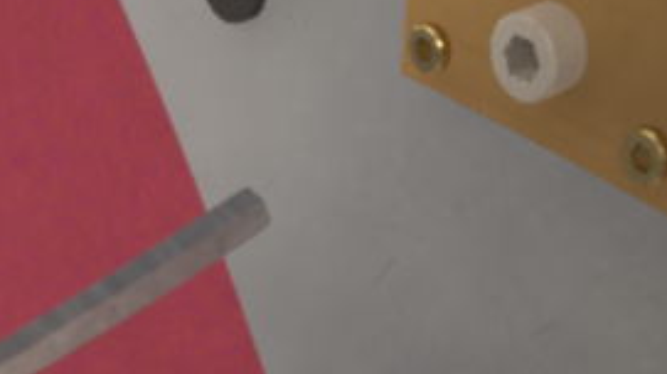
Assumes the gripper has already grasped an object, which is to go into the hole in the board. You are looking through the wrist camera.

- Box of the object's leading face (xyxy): [242, 185, 271, 227]
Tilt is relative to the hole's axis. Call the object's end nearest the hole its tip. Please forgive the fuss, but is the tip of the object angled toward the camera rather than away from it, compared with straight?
Yes
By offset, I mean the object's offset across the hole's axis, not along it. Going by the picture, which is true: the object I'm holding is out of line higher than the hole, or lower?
lower
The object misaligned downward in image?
Yes
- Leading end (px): (257, 206)
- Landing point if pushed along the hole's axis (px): (531, 95)
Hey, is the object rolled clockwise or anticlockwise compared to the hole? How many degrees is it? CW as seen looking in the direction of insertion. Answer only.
Clockwise, 10°
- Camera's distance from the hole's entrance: 13.5 cm
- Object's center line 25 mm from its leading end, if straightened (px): (10, 295)
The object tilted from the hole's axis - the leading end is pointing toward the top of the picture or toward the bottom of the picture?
Up
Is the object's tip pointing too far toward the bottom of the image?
No
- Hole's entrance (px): (520, 59)
